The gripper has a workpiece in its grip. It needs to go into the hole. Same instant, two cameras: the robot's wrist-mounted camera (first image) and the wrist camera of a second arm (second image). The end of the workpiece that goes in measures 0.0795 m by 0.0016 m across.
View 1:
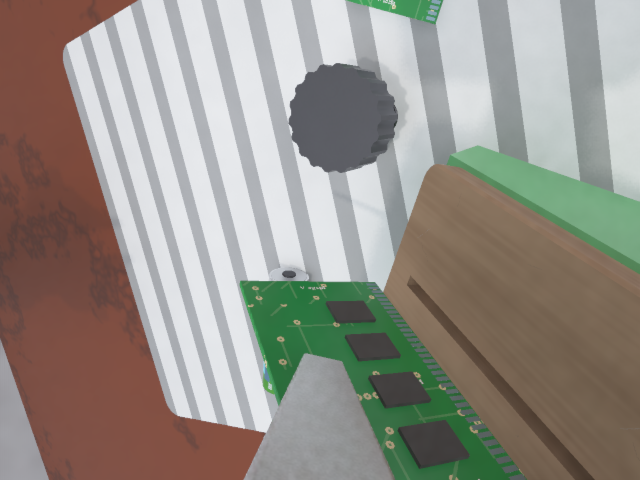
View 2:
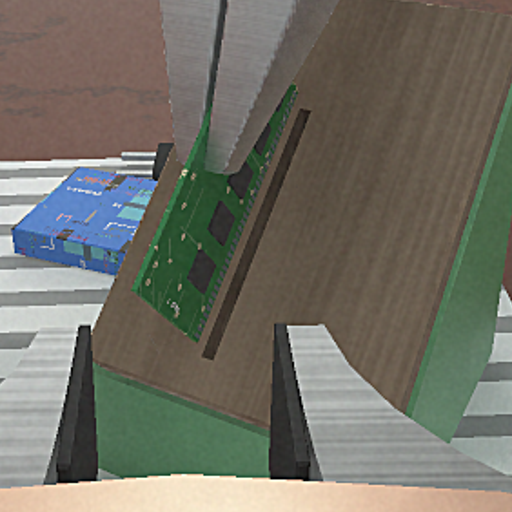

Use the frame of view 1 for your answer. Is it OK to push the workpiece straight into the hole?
Yes. It's lined up and straight, so slide it straight in.
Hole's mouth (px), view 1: [486, 368]
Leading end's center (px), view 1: [444, 375]
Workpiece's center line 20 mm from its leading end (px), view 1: [374, 382]
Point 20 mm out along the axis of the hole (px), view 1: [423, 374]
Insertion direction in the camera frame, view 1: [0.90, 0.05, 0.43]
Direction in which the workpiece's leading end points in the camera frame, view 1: [0.90, 0.05, 0.43]
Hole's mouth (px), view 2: [258, 228]
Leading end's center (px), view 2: [248, 211]
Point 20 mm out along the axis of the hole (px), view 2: [238, 201]
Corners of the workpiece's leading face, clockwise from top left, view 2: [291, 96], [296, 97], [200, 337], [195, 335]
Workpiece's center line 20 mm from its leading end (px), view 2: [226, 181]
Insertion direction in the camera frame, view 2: [0.33, 0.43, 0.84]
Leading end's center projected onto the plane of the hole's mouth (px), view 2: [261, 228]
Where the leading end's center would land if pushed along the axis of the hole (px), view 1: [485, 370]
